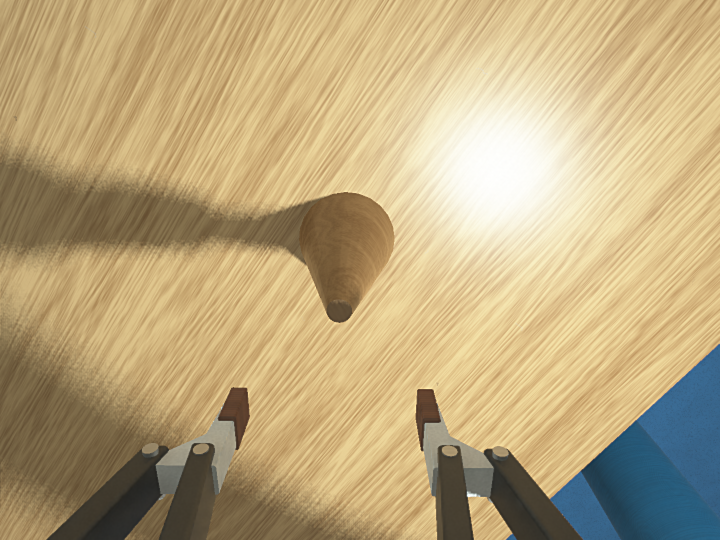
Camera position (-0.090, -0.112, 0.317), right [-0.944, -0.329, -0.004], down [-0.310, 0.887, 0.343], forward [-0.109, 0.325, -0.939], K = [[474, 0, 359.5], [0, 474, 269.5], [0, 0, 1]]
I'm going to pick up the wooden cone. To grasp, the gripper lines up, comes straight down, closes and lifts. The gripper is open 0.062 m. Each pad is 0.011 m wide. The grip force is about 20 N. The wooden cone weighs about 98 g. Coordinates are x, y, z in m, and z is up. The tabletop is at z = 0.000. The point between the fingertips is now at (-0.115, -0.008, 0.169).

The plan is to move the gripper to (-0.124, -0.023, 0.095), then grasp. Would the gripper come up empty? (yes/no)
no

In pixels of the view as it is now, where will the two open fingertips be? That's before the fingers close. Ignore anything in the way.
(306, 296) and (428, 297)

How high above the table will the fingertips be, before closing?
0.095 m

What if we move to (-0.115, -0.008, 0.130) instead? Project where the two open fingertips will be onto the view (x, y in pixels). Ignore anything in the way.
(268, 349) and (406, 350)

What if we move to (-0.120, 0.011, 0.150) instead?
(260, 413) and (406, 414)
